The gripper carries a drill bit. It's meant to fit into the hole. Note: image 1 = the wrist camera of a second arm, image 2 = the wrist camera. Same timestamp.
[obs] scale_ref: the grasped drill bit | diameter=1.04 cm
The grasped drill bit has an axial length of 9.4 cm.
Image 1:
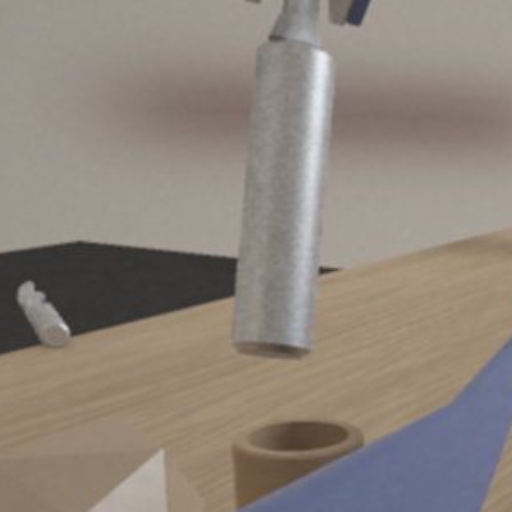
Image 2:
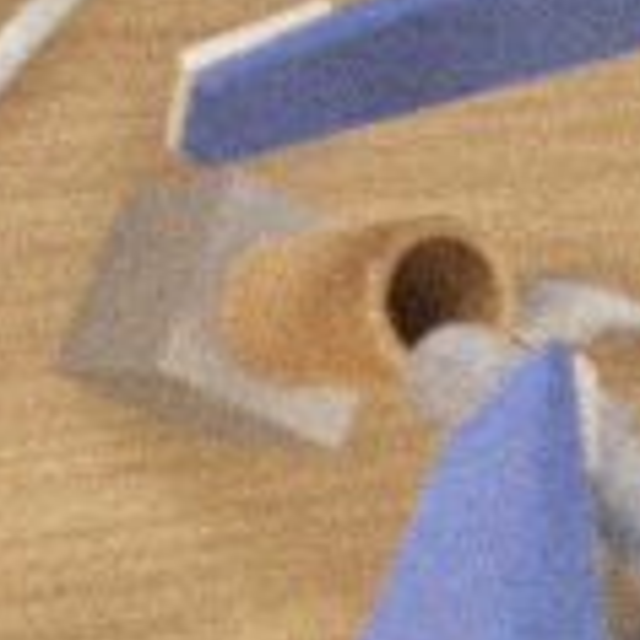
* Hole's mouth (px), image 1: (298, 435)
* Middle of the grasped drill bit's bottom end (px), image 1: (270, 354)
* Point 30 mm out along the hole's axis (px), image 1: (285, 205)
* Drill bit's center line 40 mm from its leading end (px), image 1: (296, 67)
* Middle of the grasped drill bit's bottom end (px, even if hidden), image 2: (457, 379)
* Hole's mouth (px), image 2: (444, 301)
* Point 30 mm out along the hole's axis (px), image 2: (623, 289)
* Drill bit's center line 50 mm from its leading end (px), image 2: (589, 462)
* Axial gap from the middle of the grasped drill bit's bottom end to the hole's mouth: 9 mm
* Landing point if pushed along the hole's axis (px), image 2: (408, 380)
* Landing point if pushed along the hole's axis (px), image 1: (274, 419)

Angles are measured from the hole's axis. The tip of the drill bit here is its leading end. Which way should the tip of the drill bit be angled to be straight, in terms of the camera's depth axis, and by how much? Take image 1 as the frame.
Away from the camera, 20°

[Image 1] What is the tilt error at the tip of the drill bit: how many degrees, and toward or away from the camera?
20° toward the camera

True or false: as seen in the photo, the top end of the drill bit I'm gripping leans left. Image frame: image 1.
False

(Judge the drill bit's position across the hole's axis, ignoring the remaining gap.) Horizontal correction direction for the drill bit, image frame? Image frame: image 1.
right

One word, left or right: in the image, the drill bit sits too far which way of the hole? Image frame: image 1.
left

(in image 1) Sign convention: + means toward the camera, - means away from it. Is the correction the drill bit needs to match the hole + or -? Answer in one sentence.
The correction is +.

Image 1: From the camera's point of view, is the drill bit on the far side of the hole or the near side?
The far side
